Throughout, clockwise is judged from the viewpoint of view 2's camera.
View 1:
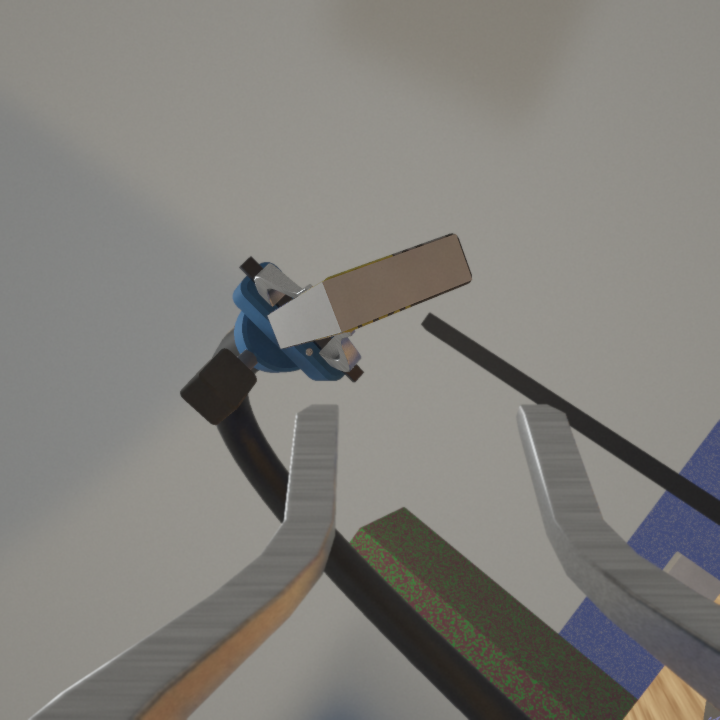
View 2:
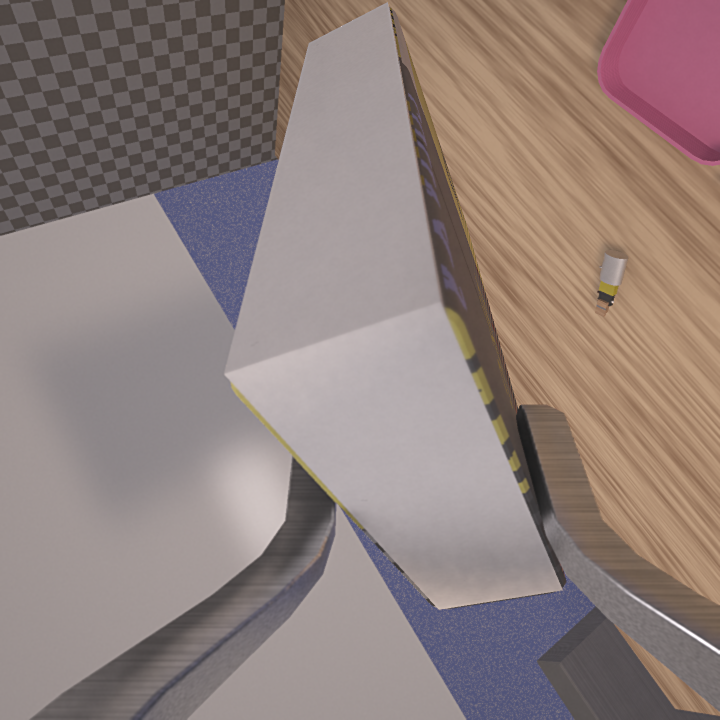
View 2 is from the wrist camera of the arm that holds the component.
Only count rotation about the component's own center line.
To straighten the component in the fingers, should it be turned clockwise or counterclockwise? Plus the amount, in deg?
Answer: Clockwise, 24°
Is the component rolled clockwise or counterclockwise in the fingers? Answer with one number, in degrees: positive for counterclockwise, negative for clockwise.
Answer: 24
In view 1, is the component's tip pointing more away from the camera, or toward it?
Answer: Toward
